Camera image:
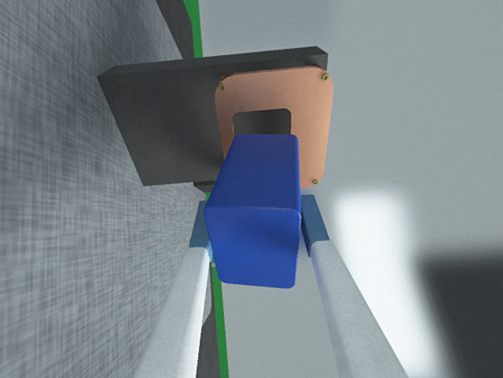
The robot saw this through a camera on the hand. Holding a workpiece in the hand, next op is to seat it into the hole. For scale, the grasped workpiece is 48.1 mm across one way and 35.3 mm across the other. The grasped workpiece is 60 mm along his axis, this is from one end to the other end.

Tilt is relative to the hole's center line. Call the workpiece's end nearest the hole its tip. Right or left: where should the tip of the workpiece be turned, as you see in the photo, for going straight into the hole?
left
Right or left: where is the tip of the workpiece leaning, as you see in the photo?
right
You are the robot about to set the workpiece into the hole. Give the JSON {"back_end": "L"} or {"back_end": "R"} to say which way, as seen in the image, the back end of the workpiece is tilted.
{"back_end": "L"}
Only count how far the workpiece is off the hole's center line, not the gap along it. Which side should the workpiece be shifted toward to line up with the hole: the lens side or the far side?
the lens side
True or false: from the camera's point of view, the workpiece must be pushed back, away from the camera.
False
